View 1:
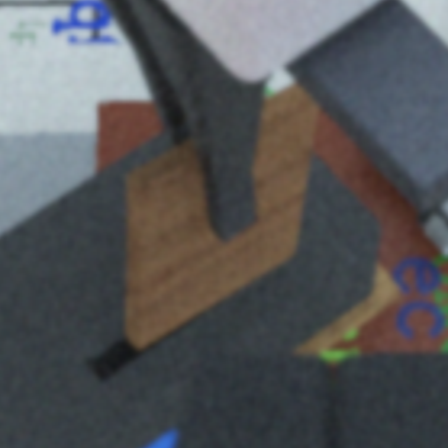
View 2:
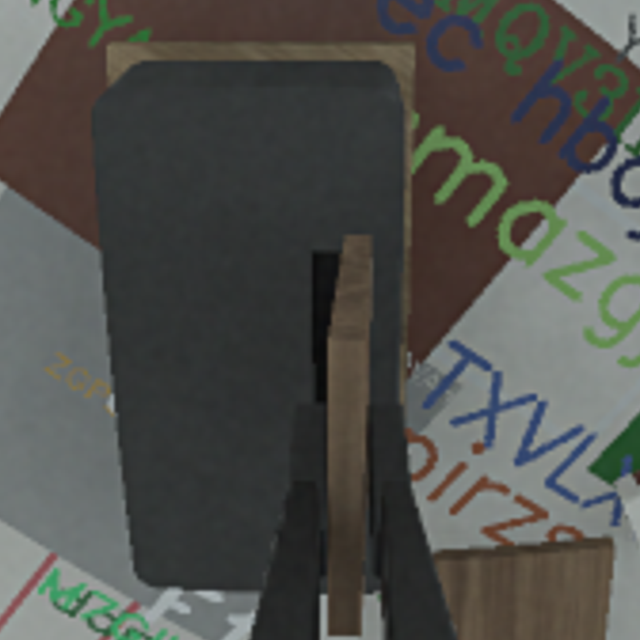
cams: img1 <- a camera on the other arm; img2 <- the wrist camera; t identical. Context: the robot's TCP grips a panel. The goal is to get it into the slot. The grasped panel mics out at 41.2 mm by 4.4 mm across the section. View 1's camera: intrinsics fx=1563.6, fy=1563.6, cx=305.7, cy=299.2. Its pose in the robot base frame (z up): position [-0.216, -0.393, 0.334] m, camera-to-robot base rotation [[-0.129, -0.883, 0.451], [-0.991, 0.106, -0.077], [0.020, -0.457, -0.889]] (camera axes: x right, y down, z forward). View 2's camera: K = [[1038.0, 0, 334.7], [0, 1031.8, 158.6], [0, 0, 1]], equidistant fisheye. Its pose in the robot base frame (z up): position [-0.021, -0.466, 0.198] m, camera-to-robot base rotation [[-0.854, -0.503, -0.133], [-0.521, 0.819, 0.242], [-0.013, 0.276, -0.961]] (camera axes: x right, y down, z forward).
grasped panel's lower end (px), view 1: (212, 294)
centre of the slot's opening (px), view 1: (174, 316)
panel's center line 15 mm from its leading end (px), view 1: (215, 253)
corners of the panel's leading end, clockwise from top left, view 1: (126, 335), (281, 241), (294, 255), (138, 350)
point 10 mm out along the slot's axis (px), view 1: (172, 294)
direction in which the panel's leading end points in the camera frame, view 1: [-0.10, 0.55, 0.83]
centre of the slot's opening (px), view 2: (329, 361)
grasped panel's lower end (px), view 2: (357, 352)
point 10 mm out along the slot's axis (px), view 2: (328, 388)
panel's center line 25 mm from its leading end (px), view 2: (352, 408)
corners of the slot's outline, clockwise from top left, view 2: (312, 253), (345, 253), (344, 460), (314, 459)
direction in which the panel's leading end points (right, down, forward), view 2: [0.04, -0.15, 0.99]
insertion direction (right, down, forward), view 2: [0.01, -0.28, 0.96]
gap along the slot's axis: 9.6 mm
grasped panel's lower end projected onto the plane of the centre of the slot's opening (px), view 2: (356, 328)
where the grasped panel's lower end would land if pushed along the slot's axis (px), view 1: (213, 314)

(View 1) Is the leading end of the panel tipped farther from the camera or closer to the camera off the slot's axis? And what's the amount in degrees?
6° closer

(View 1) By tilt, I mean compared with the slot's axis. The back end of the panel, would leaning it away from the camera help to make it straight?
No

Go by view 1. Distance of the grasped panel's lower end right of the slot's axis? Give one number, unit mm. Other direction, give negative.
+8.4

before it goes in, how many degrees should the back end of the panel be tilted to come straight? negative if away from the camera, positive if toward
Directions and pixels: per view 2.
-7°

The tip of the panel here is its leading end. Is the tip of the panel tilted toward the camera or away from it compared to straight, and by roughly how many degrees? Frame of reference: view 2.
Away from the camera, 7°
